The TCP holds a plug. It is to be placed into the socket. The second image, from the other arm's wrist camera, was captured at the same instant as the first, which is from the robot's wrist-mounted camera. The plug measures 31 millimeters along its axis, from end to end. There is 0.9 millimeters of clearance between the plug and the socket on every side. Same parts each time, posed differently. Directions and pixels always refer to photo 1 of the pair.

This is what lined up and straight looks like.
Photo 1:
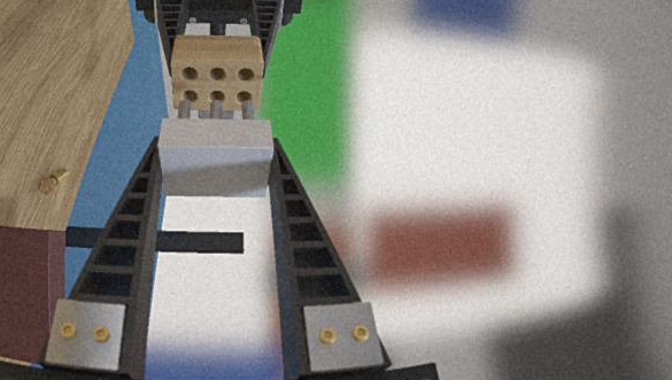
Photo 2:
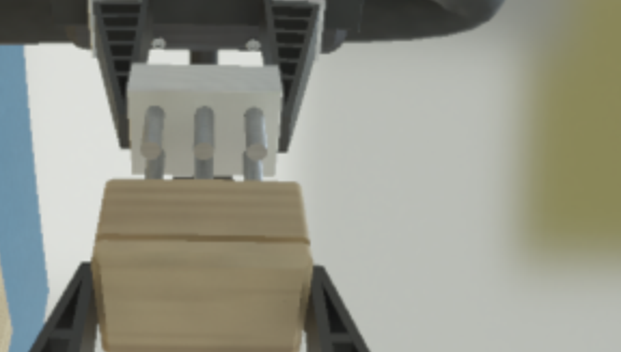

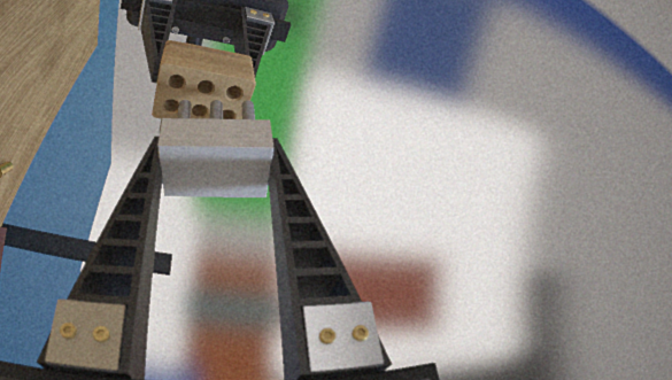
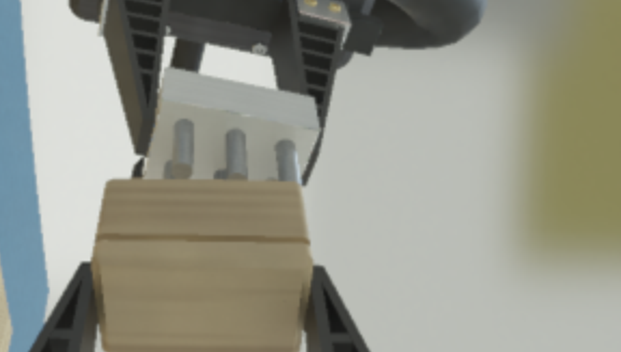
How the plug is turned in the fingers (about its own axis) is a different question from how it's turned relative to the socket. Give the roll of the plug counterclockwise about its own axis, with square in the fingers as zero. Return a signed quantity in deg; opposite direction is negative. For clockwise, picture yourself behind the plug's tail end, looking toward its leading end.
0

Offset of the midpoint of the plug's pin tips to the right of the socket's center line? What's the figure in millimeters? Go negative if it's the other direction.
+5.8

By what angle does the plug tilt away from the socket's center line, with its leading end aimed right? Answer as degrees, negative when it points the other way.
+1

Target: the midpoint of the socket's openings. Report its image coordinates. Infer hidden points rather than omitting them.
[202, 99]

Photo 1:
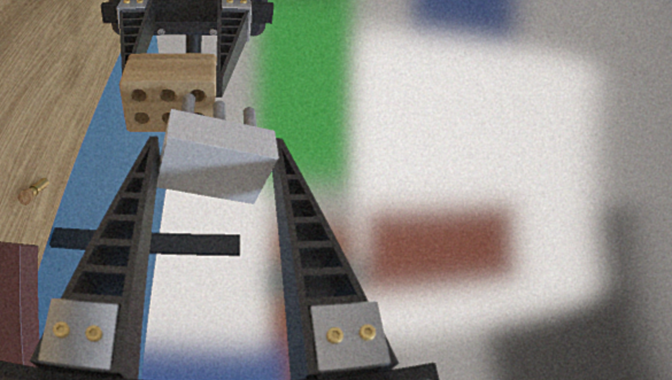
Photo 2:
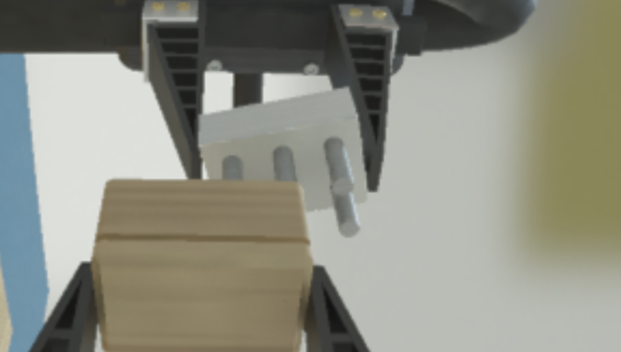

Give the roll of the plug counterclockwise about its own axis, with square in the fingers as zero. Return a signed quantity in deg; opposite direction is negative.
-14

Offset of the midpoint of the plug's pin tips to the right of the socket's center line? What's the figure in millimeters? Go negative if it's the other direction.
+19.4

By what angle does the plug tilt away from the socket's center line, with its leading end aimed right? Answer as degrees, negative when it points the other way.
0

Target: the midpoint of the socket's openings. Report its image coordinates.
[168, 108]
